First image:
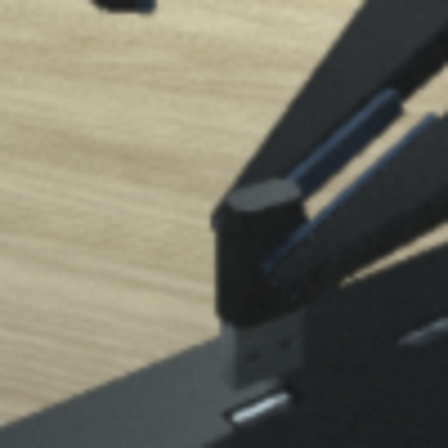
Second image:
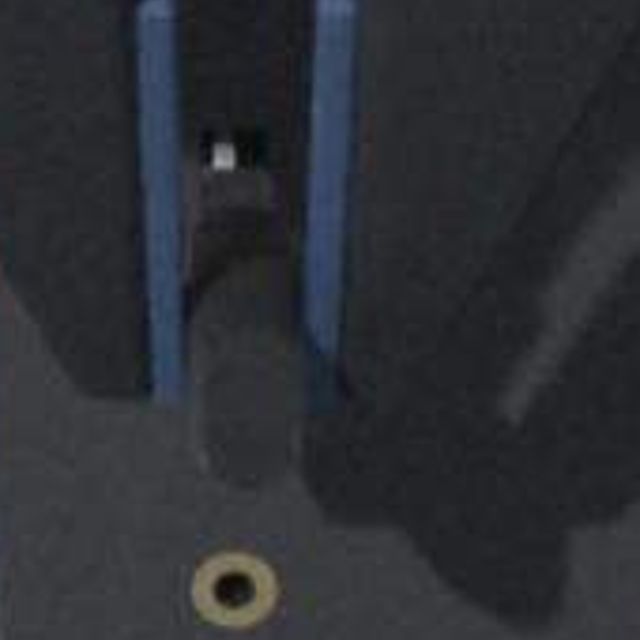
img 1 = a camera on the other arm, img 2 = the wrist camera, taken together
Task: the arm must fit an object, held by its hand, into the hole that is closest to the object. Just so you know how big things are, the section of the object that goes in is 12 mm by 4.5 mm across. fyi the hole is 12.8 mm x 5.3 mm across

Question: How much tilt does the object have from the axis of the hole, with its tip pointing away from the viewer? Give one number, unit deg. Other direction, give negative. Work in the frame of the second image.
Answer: 3
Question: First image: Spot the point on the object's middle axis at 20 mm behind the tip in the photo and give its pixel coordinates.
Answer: (262, 261)
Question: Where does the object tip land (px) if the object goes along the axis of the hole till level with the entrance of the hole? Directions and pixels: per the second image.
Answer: (235, 213)
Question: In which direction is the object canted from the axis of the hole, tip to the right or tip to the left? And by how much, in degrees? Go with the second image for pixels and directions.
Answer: 2° left
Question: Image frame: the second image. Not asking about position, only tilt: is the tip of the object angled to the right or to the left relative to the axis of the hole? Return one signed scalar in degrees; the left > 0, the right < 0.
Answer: 2
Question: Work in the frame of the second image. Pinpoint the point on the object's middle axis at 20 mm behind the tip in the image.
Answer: (244, 345)
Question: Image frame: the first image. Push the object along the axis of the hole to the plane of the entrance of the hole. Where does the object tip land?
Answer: (263, 406)
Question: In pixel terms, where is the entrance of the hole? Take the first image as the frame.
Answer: (264, 405)
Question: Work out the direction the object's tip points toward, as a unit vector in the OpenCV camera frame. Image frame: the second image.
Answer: [-0.02, -0.56, 0.83]
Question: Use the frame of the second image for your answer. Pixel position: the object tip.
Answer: (235, 247)
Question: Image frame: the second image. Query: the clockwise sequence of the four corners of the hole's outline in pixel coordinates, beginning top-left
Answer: (200, 127), (271, 127), (269, 290), (201, 290)
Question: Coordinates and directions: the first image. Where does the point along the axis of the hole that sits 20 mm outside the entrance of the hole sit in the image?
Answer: (257, 300)
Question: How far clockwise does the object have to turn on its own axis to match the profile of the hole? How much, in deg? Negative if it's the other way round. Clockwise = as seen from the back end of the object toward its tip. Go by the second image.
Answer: 0
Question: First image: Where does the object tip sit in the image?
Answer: (261, 372)
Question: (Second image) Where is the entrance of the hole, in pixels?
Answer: (235, 211)
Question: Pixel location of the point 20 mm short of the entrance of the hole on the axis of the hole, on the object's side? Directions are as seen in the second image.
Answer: (234, 317)
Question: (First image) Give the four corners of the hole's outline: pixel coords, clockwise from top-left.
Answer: (219, 413), (289, 381), (308, 398), (238, 431)
